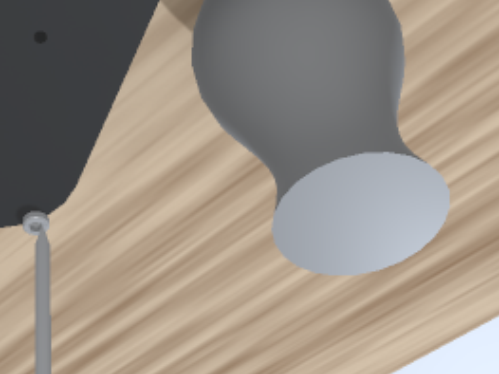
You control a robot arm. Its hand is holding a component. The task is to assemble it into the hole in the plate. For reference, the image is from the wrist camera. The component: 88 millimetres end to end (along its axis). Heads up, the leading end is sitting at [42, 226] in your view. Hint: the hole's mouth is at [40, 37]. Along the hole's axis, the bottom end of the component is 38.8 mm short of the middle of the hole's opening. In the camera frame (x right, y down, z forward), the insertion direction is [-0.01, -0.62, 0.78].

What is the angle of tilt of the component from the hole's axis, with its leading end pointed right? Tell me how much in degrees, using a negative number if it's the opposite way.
1

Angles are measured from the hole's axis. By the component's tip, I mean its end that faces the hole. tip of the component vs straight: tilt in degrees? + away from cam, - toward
-8°

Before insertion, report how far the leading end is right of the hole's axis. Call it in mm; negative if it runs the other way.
-0.3

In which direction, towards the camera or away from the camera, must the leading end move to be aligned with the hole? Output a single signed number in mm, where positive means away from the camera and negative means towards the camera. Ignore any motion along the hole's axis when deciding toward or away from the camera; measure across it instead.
-11.2

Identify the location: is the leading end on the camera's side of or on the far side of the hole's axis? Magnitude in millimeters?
Far side, 11.2 mm
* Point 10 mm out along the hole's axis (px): [41, 68]
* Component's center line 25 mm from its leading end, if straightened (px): [44, 354]
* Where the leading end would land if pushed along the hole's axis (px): [39, 84]
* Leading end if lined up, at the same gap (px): [43, 177]
